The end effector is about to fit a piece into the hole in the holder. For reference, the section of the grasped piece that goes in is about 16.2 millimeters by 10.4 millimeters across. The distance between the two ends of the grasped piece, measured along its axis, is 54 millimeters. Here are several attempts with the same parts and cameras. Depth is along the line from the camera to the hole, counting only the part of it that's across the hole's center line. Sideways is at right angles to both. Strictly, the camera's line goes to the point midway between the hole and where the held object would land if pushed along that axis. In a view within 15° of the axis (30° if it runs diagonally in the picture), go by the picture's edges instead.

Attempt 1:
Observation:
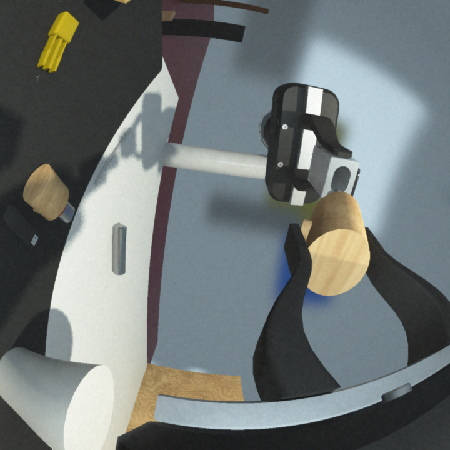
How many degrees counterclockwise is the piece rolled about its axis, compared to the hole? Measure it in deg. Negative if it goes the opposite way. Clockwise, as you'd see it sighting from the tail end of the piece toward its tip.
0
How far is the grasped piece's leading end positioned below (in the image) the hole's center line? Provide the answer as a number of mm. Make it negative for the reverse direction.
11.7
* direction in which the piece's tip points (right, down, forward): [0.43, -0.52, 0.74]

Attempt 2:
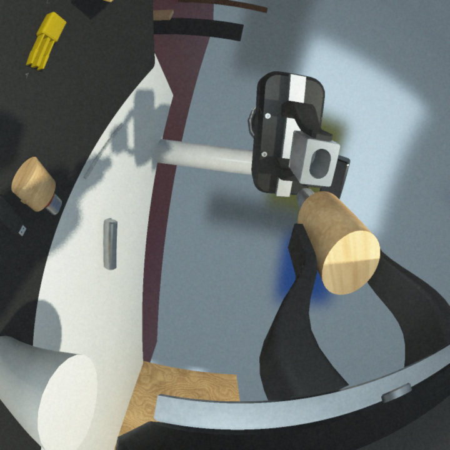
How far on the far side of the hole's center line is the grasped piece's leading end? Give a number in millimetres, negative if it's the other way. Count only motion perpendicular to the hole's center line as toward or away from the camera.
8.0
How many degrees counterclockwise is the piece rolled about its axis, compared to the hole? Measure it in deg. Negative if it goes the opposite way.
29
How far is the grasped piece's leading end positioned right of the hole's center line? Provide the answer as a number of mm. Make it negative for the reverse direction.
-19.2
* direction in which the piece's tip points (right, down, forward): [0.01, -0.53, 0.85]

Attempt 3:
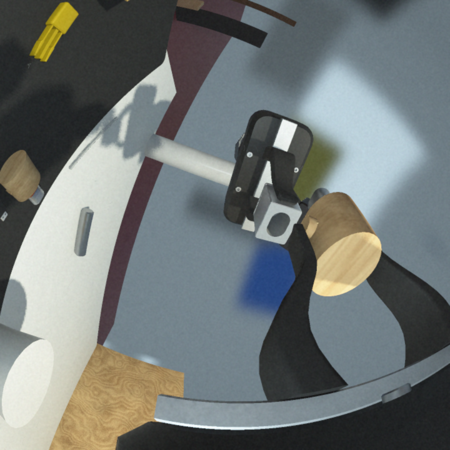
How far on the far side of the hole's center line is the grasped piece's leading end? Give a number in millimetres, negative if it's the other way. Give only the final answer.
-5.2
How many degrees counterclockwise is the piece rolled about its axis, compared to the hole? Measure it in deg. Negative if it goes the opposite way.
-2
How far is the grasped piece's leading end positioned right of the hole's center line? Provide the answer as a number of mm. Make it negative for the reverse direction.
27.5
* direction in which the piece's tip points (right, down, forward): [0.19, -0.55, 0.81]

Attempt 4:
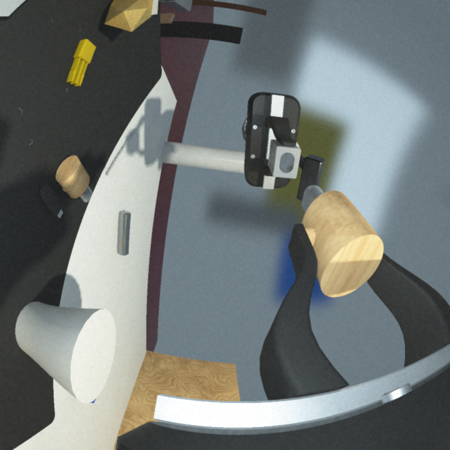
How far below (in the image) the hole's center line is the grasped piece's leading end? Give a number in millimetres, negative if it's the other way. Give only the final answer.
0.0
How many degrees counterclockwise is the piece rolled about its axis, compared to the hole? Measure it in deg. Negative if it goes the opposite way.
0
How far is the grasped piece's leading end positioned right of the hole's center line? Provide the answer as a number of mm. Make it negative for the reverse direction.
0.0
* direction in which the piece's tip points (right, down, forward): [0.04, -0.59, 0.81]

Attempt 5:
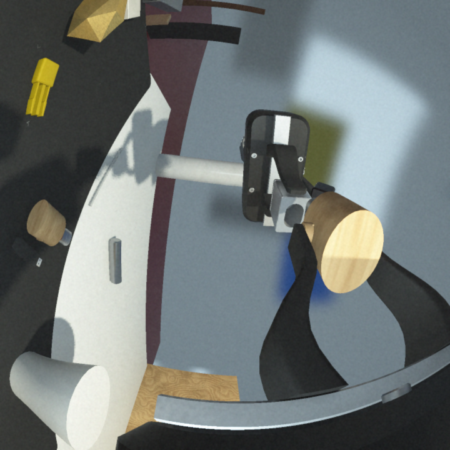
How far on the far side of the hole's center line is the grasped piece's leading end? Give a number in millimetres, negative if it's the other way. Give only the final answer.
-4.2
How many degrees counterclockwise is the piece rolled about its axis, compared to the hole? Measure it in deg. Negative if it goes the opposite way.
-1
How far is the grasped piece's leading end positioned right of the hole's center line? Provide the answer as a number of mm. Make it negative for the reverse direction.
12.0
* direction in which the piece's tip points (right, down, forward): [0.13, -0.35, 0.93]

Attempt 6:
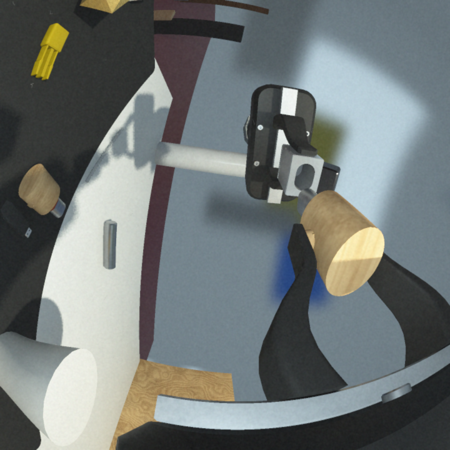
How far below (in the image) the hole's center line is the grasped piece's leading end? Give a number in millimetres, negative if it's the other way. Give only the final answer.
8.3
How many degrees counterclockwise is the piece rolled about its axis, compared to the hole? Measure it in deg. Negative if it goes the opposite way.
6
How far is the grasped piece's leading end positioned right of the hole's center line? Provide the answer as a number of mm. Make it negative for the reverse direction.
-2.3
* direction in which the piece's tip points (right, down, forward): [-0.03, -0.52, 0.85]

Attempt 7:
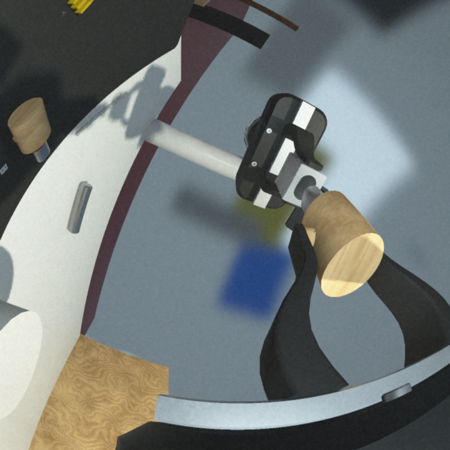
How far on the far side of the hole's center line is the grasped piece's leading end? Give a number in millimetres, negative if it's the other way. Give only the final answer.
-1.9
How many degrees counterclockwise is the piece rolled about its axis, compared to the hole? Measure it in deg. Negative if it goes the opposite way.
19
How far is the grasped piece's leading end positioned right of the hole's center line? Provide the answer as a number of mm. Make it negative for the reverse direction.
-0.9
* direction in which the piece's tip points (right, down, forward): [0.03, -0.57, 0.82]

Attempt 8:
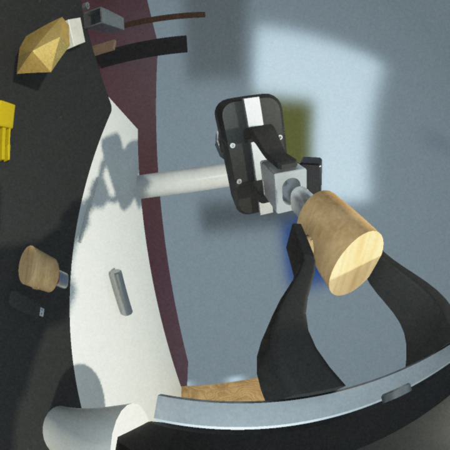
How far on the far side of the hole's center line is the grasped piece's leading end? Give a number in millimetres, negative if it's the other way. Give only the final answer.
-0.4
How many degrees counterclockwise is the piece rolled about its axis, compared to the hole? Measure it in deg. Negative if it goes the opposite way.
0
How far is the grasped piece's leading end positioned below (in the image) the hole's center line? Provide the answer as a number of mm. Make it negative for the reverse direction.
-0.1
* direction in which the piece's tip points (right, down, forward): [-0.13, -0.55, 0.82]
